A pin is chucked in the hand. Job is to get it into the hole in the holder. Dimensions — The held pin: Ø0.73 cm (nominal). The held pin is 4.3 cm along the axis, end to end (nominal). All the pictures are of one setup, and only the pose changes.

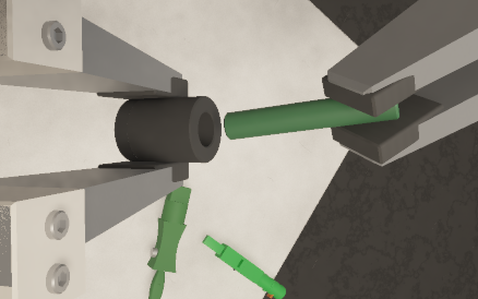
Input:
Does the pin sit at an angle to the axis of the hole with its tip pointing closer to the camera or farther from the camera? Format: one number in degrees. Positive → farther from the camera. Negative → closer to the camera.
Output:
-6
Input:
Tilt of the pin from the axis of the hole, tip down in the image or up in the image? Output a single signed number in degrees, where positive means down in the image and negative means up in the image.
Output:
7
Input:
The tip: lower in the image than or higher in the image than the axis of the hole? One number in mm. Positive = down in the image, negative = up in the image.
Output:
-1
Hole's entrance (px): (207, 129)

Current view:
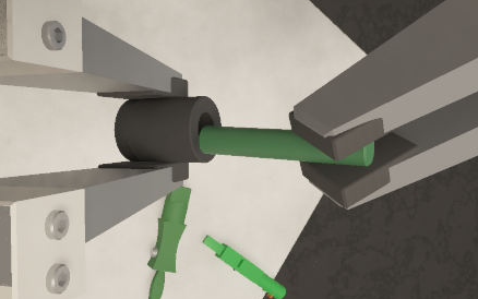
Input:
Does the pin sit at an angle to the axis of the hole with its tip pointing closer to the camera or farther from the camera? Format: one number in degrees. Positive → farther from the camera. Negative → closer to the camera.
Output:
4
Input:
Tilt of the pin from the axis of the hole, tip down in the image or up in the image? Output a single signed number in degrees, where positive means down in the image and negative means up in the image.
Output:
-3
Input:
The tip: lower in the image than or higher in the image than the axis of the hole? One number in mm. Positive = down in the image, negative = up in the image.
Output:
3
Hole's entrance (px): (207, 129)
